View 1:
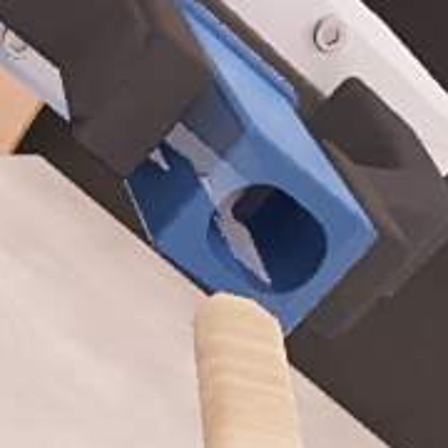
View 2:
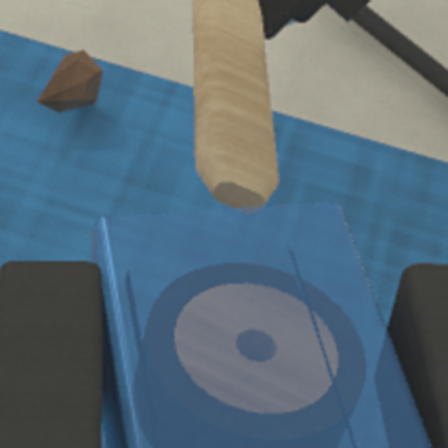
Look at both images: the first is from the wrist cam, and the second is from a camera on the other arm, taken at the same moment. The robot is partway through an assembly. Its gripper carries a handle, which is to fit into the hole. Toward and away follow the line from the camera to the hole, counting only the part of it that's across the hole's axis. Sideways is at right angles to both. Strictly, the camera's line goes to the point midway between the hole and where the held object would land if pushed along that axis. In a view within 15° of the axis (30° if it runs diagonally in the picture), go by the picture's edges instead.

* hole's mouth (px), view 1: [267, 240]
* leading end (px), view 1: [233, 308]
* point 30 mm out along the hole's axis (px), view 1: [353, 393]
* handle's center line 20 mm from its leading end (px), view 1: [249, 413]
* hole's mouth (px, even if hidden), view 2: [210, 274]
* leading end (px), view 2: [238, 197]
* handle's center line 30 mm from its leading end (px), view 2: [228, 36]
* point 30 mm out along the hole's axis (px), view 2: [156, 62]
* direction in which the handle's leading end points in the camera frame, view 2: [-0.05, 0.62, -0.78]
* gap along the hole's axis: 13.9 mm
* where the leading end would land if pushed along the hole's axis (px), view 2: [270, 304]
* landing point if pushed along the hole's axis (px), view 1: [201, 243]

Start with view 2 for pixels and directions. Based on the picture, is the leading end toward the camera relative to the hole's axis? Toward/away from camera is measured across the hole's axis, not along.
no

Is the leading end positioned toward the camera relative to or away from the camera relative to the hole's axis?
away

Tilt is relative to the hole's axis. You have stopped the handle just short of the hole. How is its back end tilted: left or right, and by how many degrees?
Right, 8°

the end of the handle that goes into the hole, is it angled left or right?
left

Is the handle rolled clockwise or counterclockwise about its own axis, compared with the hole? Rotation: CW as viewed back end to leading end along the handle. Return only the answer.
counterclockwise

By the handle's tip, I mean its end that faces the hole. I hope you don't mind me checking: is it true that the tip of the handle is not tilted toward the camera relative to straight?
No

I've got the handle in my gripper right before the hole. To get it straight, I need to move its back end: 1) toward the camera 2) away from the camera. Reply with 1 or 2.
1
